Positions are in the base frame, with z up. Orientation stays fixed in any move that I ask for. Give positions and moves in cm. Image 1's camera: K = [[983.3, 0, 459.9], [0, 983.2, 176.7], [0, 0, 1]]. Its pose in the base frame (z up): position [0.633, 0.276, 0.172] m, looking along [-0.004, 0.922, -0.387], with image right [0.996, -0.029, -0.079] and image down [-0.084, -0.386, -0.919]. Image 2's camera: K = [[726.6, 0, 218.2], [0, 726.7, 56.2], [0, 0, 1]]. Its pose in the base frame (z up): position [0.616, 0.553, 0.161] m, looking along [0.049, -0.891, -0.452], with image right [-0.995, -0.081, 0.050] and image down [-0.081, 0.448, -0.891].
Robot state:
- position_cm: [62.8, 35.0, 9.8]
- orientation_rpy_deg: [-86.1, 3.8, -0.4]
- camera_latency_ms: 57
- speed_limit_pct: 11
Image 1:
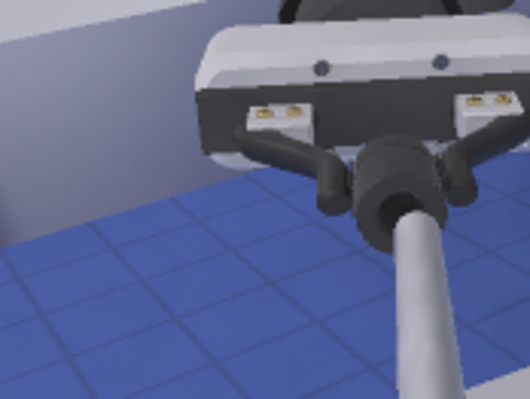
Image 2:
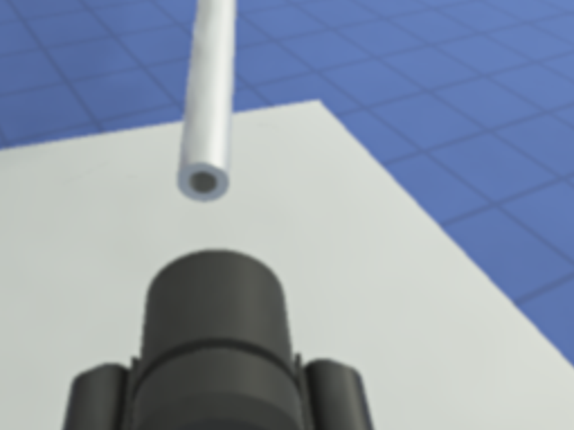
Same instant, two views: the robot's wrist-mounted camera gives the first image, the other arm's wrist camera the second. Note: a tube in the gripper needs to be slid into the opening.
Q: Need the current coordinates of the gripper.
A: [62.8, 35.0, 9.8]
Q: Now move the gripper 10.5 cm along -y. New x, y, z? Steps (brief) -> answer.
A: Now at [62.8, 35.0, 9.8]
Move by [0.0, -10.5, 0.0]
x: 62.8 + 0.0 = 62.8
y: 35.0 - 10.5 = 24.5
z: 9.8 + 0.0 = 9.8
Final answer: [62.8, 24.5, 9.8]
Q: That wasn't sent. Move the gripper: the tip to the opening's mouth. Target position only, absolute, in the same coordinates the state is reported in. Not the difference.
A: [62.4, 37.1, 9.3]
